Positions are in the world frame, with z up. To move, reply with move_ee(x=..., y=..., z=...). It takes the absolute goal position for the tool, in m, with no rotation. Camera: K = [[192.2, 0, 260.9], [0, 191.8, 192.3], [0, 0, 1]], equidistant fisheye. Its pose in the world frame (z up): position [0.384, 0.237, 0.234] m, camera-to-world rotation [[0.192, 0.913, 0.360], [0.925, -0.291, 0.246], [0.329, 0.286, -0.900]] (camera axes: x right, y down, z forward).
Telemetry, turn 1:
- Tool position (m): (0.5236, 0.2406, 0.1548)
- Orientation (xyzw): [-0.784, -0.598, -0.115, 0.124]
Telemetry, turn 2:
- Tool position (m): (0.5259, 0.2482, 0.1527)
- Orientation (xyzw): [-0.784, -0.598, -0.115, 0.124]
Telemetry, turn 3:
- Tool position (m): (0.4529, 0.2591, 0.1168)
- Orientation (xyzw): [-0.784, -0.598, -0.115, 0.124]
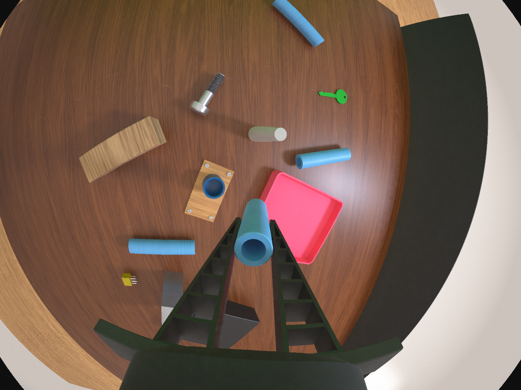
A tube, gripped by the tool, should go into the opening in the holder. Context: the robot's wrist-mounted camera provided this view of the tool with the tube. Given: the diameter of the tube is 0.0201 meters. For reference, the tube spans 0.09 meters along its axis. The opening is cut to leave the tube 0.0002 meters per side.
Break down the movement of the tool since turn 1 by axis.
(-0.0707, 0.0185, -0.0380)

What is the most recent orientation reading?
[-0.784, -0.598, -0.115, 0.124]

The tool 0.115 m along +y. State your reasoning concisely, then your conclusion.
Now at (0.4529, 0.2591, 0.1168)
Move by (0.0000, 0.1150, 0.0000)
x: 0.4529 + 0.0000 = 0.4529
y: 0.2591 + 0.1150 = 0.3741
z: 0.1168 + 0.0000 = 0.1168
=> move_ee(x=0.4529, y=0.3741, z=0.1168)
